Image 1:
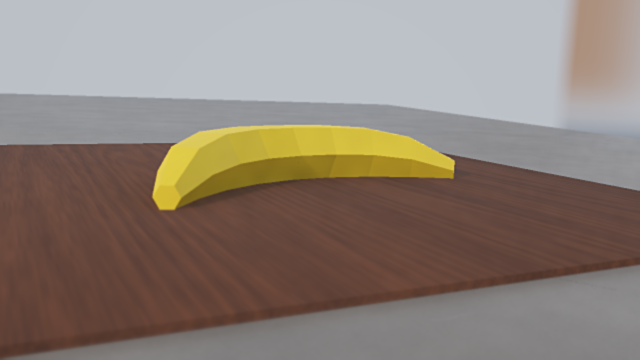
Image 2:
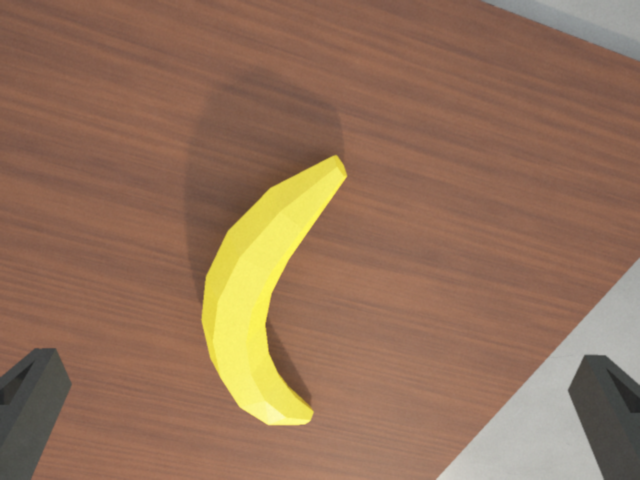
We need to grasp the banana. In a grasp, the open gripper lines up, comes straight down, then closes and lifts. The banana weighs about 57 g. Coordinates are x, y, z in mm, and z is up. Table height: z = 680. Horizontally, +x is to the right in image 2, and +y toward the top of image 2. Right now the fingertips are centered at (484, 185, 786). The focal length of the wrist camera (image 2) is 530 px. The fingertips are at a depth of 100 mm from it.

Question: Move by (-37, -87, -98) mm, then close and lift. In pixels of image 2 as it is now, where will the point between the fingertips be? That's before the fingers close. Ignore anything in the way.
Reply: (237, 316)

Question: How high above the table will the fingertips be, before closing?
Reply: 8 mm

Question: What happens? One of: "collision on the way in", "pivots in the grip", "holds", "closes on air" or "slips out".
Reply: holds
